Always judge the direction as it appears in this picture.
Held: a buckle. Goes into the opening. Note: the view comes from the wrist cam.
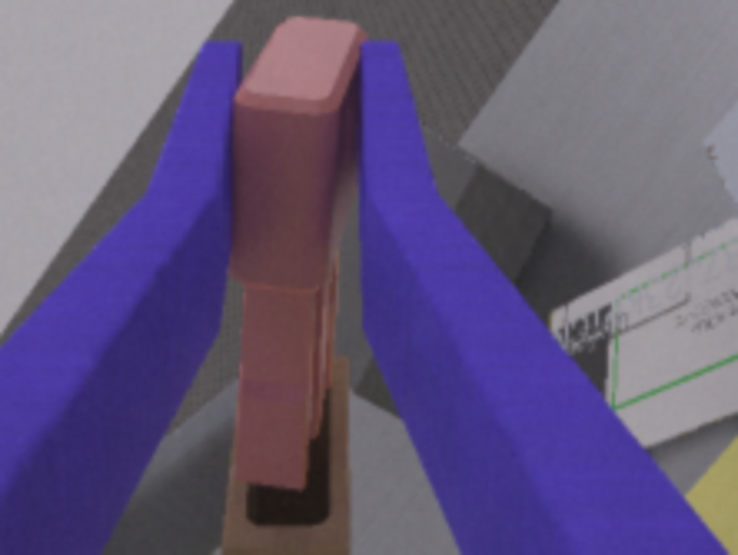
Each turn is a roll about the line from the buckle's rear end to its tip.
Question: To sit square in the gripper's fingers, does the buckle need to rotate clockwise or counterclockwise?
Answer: Counterclockwise
